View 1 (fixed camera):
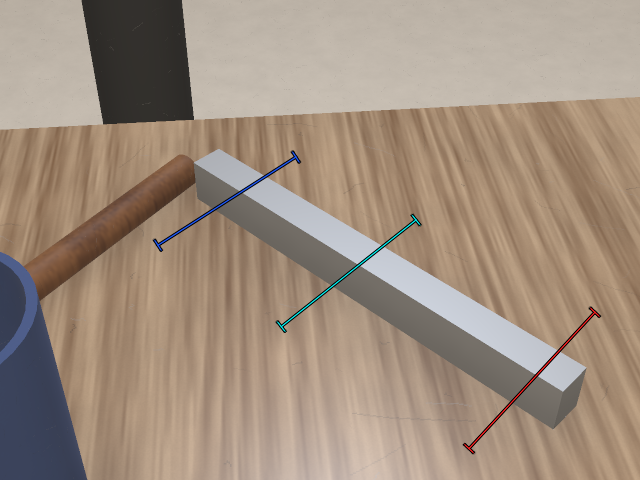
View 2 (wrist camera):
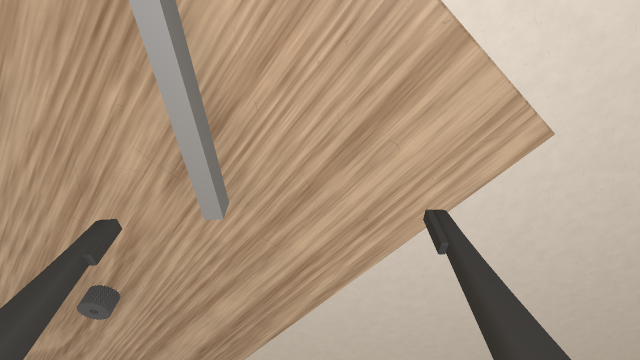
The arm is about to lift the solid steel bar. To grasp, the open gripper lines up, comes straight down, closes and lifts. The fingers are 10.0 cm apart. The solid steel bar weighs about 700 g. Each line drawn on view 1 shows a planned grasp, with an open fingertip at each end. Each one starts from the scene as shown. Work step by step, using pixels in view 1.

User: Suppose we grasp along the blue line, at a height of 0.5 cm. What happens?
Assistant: Open fingertips: (157, 245) and (295, 157)
Way in: clear.
The fingers overlap it by 1.8 cm from their tips.
Width at the pads: 1.6 cm
Once gripped, the pads press on it head-on.
Weight: about 700 g
Center of mass: (364, 271), 9.3 cm horizontally from the middle of where it's gripped
That's more twist than the pads can resist.
Answer: It swings in the fingers, since they grip too far from its center of mass.

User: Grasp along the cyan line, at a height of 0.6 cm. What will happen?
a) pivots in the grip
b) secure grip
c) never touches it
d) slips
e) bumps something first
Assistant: Open fingertips: (281, 326) and (416, 220)
Way in: clear.
The fingers overlap it by 1.8 cm from their tips.
Width at the pads: 1.7 cm
Once gripped, the pads press on it head-on.
Weight: about 700 g
Center of mass: (364, 271), 0.9 cm horizontally from the middle of where it's gripped
The pads can hold that.
Answer: b
